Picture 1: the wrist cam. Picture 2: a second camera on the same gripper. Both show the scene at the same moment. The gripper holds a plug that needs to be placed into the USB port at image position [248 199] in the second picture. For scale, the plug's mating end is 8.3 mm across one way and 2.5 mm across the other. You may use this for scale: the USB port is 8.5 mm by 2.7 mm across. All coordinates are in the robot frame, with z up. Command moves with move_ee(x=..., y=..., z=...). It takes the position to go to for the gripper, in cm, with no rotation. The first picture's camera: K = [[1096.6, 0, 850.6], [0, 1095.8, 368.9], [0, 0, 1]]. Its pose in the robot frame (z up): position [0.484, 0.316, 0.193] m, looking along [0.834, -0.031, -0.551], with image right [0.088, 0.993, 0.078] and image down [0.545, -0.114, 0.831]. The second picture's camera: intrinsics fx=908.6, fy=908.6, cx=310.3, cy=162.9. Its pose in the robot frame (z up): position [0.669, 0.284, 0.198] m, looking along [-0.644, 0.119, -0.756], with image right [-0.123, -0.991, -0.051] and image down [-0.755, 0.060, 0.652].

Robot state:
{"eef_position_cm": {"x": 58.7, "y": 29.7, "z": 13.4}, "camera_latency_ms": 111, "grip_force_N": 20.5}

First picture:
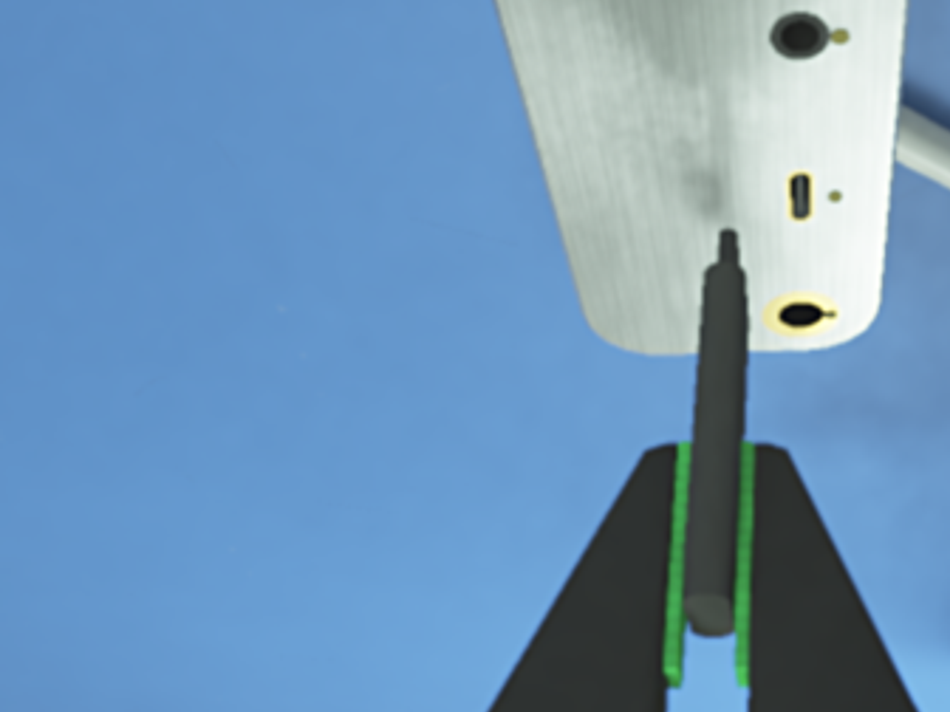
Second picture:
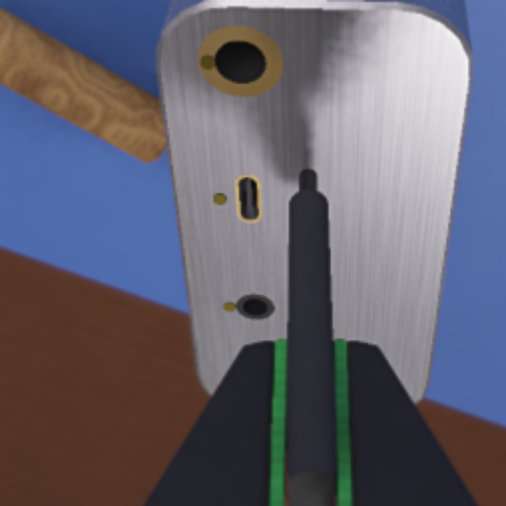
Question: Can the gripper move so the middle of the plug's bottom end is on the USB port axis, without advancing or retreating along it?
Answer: move_ee(x=58.3, y=30.6, z=13.4)
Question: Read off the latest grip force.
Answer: 20.5 N
